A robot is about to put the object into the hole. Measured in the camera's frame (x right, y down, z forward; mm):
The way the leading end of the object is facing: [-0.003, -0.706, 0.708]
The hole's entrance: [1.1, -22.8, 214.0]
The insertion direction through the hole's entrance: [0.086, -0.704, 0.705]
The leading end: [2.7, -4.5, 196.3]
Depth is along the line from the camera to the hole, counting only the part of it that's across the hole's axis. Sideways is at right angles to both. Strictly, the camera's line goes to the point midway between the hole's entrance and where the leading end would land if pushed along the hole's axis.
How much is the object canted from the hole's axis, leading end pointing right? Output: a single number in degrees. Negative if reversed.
-5.1
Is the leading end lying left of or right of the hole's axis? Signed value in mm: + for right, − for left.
+3.8
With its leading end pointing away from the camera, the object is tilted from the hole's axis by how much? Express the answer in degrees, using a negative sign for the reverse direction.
+0.4
